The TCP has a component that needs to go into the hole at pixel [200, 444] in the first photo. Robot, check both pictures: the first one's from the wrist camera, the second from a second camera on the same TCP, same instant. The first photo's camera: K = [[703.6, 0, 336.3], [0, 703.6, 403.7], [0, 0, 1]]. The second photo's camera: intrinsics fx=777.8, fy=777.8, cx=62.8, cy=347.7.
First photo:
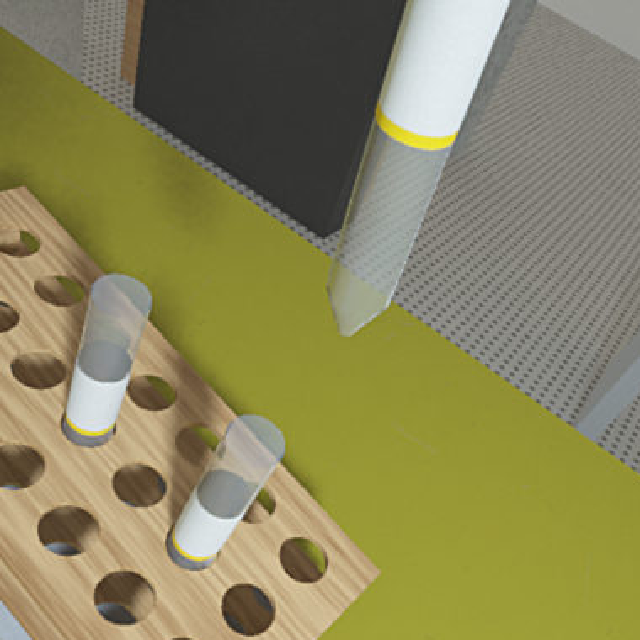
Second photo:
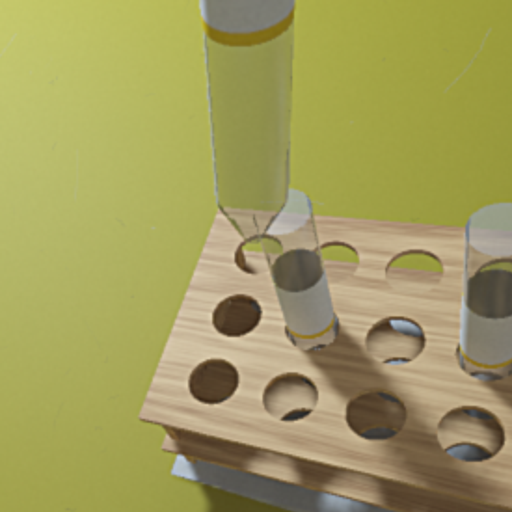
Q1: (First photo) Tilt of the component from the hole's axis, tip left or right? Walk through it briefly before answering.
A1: Tip at (345, 330)
50 mm back along its center line: (425, 96)
If it were straight, that would be at (483, 114)
The difference has a component of 60.4 px left
At about 6.93 px/mm, that's 60.4 / 6.93 = 8.7 mm
Its tail end leans asin(8.7 / 50) = 10° that way, so its tip points right
Answer: Right

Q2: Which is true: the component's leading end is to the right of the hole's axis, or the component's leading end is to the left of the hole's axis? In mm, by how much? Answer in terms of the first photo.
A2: Right, 16.0 mm

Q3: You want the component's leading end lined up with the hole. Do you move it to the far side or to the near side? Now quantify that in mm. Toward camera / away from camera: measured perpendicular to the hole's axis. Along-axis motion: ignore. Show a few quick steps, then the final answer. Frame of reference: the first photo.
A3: The first photo: tip at (345, 330), hole at (200, 444)
The second photo: tip at (252, 237), hole at (375, 413)
Let g be the gap along the axis, d the offset away from the first photo's camera, and s the offset to the right in the first photo
s ≈ 16.0 mm
In the first photo it looks 32.4 mm out along the axis: 0.57 g + 0.82 d - 0.06 s = 32.4
In the second photo it looks 34.5 mm out along the axis: 0.41 g - 0.91 d - 0.03 s = 34.5
Solving: g = 69.1 mm, d = -7.3 mm
Answer: Far side, 7.3 mm

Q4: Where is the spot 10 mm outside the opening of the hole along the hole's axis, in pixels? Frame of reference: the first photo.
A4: (210, 425)

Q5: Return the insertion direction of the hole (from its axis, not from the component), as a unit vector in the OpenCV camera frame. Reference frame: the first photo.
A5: [-0.40, 0.55, 0.73]

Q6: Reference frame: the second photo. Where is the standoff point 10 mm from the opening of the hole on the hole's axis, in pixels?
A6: (372, 396)

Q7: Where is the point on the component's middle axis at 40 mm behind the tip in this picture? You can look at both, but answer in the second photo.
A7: (248, 52)

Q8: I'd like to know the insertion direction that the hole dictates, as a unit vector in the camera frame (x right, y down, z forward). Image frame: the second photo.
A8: [0.38, 0.48, 0.79]

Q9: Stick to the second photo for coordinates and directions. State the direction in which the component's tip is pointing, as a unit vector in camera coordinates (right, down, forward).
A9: [0.21, 0.55, 0.81]

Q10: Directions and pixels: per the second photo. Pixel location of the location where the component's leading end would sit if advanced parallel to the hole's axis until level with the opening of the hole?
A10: (304, 397)

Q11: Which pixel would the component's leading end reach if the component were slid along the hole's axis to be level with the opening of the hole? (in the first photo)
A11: (241, 492)
